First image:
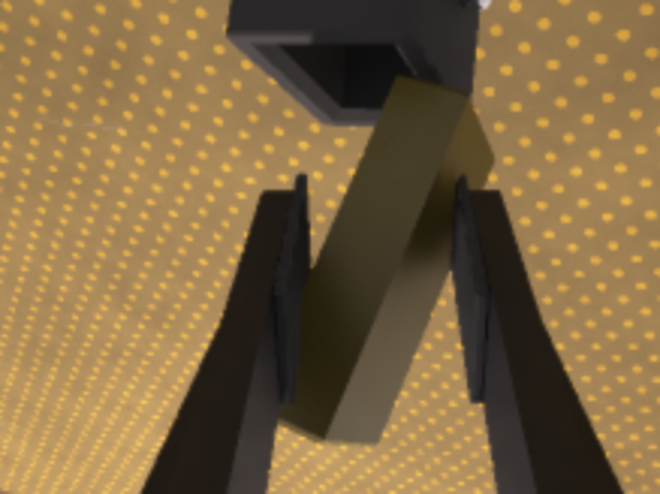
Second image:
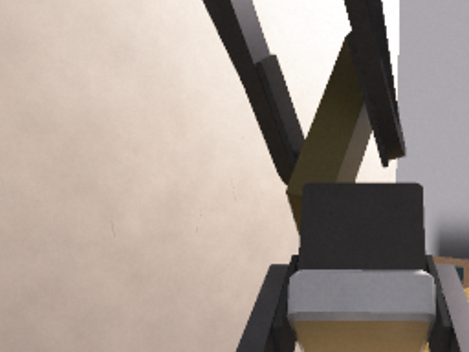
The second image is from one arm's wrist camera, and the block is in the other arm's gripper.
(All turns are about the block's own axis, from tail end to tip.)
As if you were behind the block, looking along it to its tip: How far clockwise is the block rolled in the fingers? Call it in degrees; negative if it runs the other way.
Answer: -16
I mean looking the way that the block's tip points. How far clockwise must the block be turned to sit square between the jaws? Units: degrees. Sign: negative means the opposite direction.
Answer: +16
